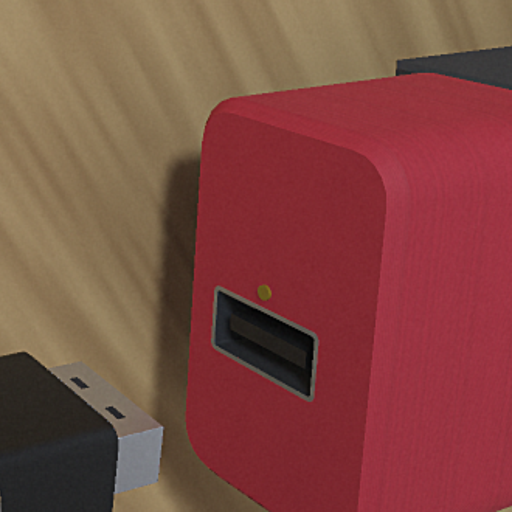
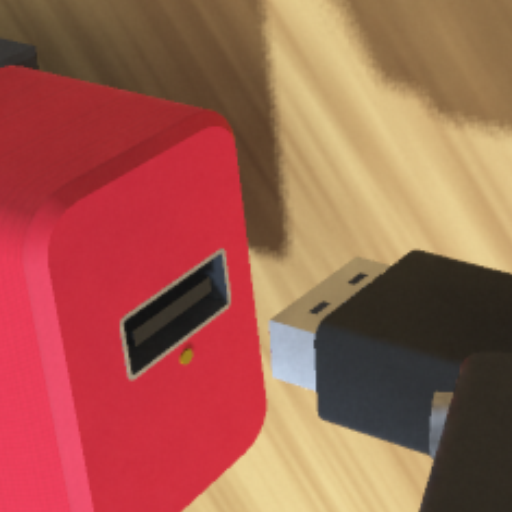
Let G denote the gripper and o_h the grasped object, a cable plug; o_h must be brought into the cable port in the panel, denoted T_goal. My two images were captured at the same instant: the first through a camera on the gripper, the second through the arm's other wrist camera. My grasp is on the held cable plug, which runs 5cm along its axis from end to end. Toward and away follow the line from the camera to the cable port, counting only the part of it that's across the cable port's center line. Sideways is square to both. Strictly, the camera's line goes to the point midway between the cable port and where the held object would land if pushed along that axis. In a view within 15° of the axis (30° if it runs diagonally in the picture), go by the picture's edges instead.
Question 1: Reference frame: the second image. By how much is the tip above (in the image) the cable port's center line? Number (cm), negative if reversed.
0.46
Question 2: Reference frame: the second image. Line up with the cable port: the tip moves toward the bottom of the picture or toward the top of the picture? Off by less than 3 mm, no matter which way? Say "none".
Down
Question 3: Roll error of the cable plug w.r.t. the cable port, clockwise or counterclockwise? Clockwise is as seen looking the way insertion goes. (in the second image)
Clockwise
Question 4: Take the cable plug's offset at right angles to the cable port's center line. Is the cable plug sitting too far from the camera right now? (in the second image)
No
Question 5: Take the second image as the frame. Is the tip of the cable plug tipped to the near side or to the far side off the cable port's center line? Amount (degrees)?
Near side, 1°
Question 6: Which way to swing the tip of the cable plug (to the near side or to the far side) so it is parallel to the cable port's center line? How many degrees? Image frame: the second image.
Far side, 1°
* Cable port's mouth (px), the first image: [262, 341]
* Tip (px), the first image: [119, 418]
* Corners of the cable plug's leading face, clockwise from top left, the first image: [82, 360], [165, 426], [159, 482], [77, 412]
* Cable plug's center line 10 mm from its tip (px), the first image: [51, 435]
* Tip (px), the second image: [314, 313]
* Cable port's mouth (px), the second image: [178, 312]
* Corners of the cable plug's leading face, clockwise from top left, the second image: [267, 319], [355, 255], [357, 308], [270, 377]
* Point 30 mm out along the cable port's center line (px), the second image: [367, 372]
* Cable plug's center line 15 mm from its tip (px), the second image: [419, 344]
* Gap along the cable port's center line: 2.25 cm
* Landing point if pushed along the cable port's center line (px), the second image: [173, 271]
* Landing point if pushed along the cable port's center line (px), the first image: [257, 383]
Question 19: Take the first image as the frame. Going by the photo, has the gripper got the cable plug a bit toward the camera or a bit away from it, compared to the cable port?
A bit away from the camera, 3.4 mm.
